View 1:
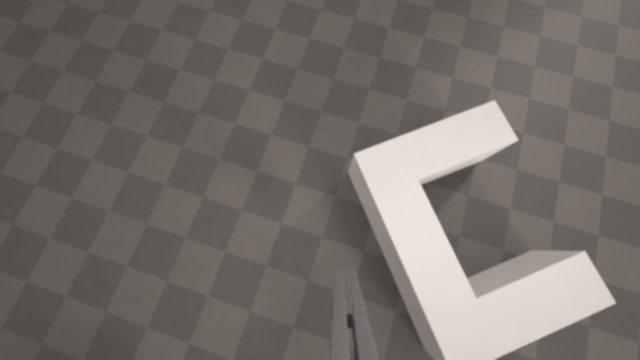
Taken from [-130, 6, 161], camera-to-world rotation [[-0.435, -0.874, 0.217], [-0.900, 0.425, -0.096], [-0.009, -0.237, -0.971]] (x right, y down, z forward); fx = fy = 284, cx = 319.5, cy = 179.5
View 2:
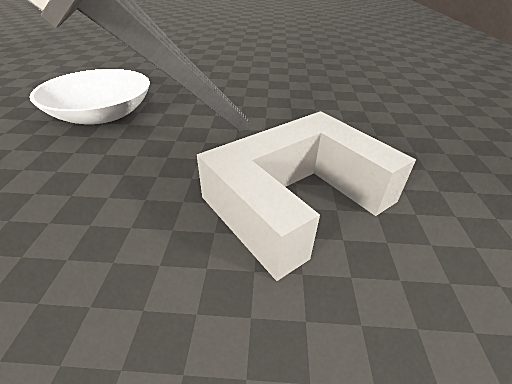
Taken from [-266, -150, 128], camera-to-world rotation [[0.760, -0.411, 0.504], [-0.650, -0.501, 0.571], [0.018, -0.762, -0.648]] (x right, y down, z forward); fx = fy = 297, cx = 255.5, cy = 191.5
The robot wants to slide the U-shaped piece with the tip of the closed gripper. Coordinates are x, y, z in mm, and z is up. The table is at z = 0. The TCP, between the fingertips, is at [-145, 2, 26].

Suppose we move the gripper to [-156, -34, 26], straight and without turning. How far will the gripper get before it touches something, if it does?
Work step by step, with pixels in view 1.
Path of the gripper's tip: [344, 276] to [426, 263]
Height above the table: 26 mm to 26 mm
After 22 mm, a finger hits the U-shaped piece at [403, 265].
Answer: About 22 mm

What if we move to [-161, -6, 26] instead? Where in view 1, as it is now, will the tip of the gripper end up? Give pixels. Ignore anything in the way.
[377, 303]

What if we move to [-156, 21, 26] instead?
[316, 321]

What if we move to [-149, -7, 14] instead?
[363, 273]
